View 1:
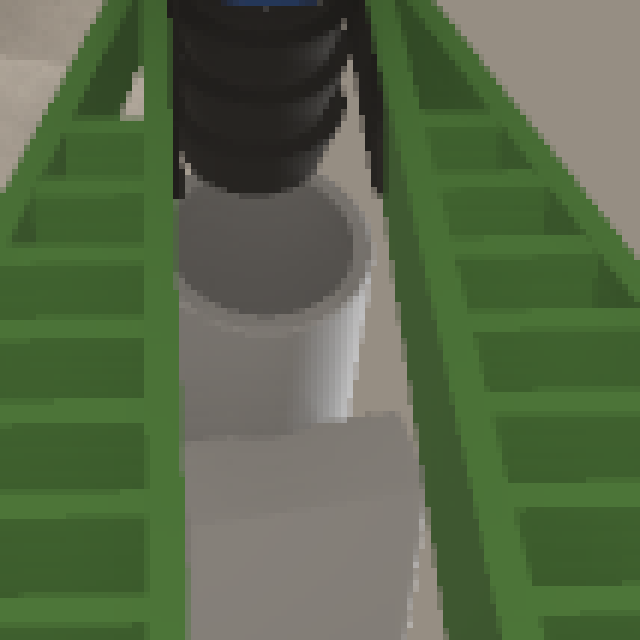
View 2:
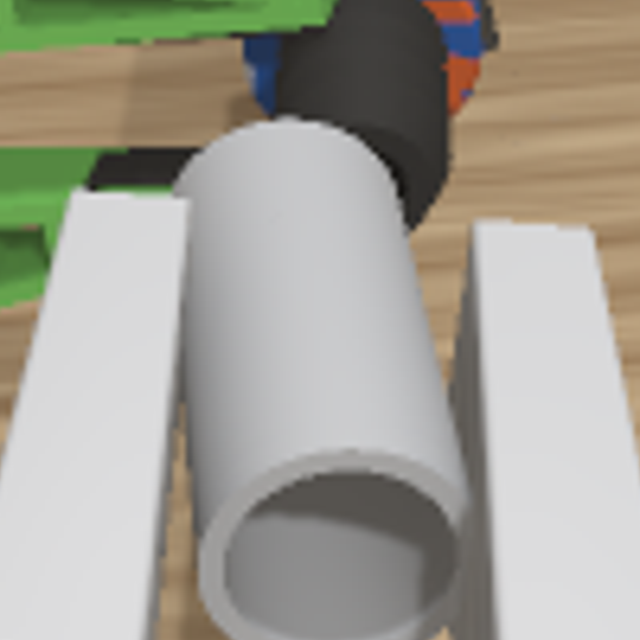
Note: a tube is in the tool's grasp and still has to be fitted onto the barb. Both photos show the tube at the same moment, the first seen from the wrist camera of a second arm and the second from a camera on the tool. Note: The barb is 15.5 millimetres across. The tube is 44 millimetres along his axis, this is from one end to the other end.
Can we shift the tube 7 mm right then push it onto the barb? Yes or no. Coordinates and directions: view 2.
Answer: No. Swing the tube's back end 7° left, pivoting on its leading end. Then make that move, and slide it straight on.

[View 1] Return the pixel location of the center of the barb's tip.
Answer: (252, 148)

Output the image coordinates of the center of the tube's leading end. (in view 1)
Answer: (261, 240)

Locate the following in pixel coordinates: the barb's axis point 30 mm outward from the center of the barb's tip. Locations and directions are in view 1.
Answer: (239, 389)

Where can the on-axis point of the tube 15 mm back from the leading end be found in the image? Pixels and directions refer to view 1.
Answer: (249, 349)

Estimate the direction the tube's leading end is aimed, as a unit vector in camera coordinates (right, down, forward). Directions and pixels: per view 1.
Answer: [0.05, -0.74, -0.67]

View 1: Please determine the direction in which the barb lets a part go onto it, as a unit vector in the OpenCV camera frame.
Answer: [0.02, -0.81, -0.58]

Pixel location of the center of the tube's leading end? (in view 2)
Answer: (281, 221)

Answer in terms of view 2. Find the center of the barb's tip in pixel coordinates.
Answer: (361, 188)

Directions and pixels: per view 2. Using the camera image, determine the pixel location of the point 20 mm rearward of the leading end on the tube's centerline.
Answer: (305, 360)

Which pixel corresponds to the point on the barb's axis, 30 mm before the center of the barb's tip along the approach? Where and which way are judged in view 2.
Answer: (361, 398)

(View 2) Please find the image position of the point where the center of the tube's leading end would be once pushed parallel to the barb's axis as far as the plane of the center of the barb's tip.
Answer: (283, 191)

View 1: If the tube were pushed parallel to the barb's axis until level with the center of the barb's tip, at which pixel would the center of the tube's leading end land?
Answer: (263, 200)

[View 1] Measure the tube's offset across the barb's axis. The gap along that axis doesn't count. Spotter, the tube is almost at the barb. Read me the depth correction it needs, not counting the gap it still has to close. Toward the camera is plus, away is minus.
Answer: -6 mm
